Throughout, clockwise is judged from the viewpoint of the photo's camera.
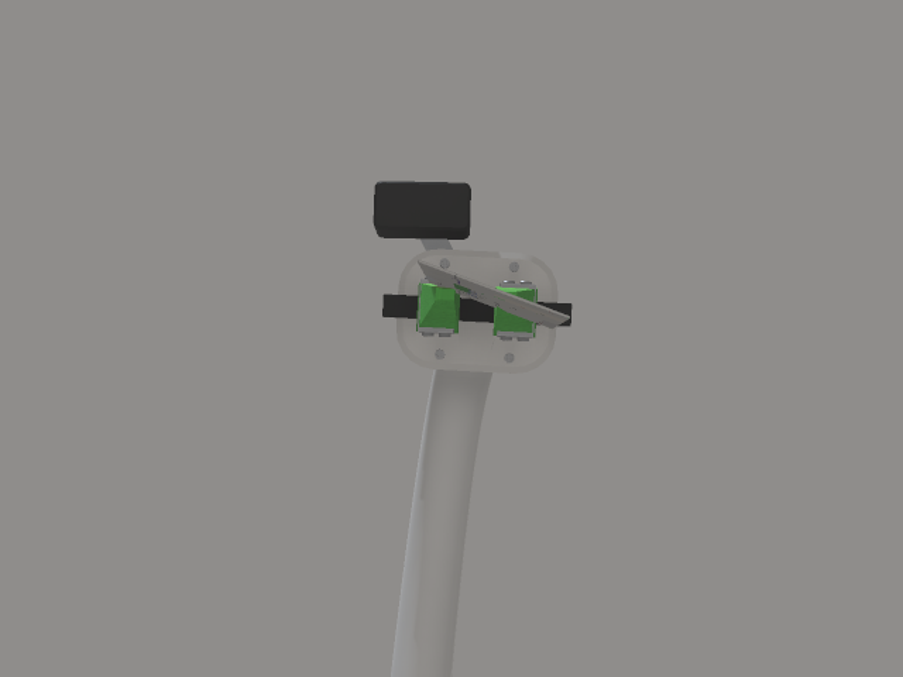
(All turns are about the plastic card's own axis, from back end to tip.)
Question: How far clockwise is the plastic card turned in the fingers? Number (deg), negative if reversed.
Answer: 18

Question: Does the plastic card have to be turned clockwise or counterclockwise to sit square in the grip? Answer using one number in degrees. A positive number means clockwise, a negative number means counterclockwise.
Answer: -18
